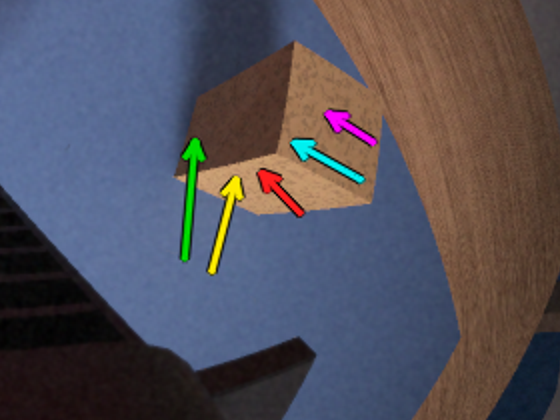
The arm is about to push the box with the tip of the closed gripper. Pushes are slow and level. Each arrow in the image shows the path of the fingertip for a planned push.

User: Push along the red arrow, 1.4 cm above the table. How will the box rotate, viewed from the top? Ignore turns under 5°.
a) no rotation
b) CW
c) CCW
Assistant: a
